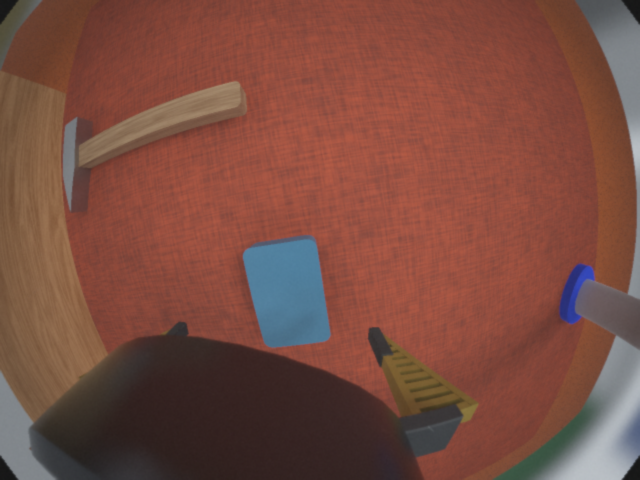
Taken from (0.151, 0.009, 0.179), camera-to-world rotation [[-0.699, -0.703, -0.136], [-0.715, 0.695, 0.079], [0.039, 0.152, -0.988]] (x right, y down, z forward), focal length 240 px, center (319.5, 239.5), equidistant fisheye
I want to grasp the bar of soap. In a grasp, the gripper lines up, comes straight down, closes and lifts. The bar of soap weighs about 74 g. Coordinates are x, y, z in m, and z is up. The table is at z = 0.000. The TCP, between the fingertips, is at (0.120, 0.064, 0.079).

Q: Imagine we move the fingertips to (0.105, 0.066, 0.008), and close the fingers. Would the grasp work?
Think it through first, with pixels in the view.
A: Open fingertips: (242, 299) and (358, 299)
Their height above the table: 0.008 m
Way in: clear.
The fingers overlap it by 0.015 m from their tips.
Width at the pads: 0.052 m
Once gripped, the pads press on it about 10° from head-on.
Weight: about 74 g
Center of mass: (289, 292), 0.008 m horizontally from the middle of where it's gripped
The pads can hold that.
Answer: Yes

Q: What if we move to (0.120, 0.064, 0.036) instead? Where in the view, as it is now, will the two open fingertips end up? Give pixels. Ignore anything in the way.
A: (216, 297) and (353, 299)

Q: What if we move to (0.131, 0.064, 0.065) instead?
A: (185, 302) and (348, 307)

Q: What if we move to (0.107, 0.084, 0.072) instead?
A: (195, 355) and (353, 362)

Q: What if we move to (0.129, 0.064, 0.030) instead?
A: (209, 285) and (342, 287)

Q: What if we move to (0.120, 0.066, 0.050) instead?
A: (206, 307) and (354, 310)

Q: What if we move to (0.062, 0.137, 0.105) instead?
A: (198, 458) and (341, 470)

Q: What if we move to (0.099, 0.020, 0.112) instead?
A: (259, 344) and (494, 323)
